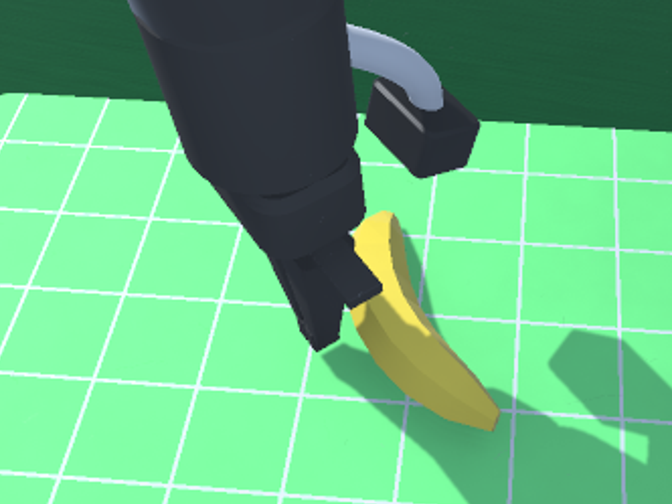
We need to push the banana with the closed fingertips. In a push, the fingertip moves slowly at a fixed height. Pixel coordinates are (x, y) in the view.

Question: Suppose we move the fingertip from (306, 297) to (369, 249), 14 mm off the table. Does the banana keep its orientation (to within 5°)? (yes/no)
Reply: no

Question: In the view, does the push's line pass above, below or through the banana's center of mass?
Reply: Above it

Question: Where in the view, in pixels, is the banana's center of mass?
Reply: (400, 316)

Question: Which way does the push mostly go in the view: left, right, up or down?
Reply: right
